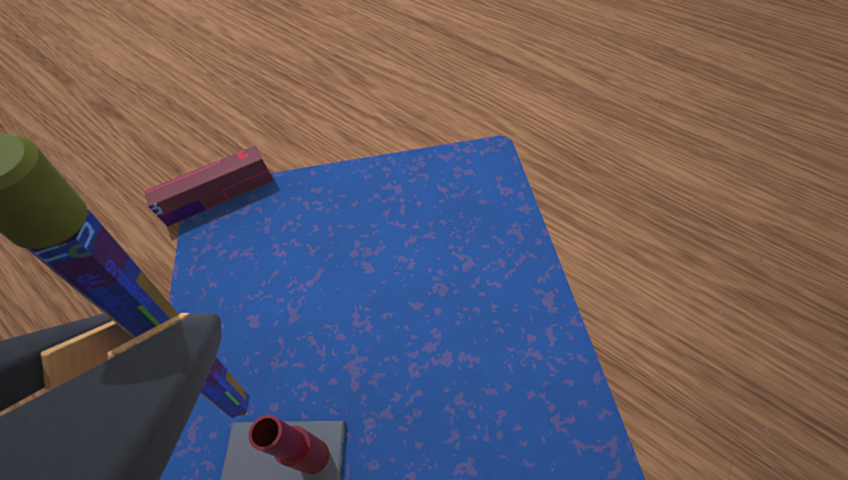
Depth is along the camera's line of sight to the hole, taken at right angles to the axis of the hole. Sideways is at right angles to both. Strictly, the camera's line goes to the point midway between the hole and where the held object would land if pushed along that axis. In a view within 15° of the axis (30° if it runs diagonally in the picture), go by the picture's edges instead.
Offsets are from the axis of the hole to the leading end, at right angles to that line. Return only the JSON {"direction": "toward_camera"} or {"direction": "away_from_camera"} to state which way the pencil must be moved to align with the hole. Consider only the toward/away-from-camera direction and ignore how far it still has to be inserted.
{"direction": "toward_camera"}
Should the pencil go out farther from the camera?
No
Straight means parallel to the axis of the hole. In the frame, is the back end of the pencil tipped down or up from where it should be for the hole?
up
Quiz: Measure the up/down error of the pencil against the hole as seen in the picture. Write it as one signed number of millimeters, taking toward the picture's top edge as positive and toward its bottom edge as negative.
+3 mm
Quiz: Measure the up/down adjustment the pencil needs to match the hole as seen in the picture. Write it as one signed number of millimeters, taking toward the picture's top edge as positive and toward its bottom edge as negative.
-3 mm
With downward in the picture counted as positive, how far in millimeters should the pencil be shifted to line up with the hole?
+3 mm
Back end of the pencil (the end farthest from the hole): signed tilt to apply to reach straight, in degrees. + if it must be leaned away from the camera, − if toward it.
7°
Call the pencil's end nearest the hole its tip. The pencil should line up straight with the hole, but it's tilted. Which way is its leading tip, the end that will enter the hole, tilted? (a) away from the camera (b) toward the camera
a
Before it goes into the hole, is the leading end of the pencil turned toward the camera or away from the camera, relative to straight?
away
